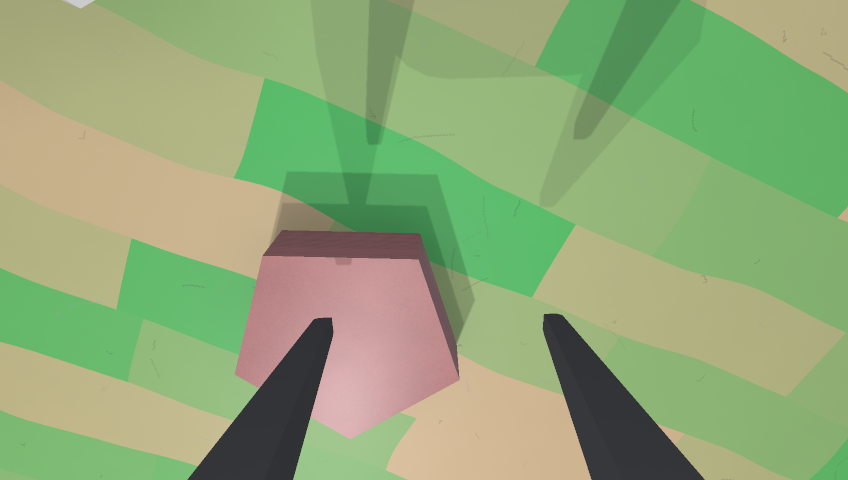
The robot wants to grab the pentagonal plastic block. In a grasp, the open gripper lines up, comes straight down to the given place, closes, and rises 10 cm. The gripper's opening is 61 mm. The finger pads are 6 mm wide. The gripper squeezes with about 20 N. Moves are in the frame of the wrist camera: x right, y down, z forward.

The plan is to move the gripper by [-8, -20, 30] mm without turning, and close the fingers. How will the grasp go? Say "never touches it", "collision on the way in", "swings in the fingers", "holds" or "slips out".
collision on the way in
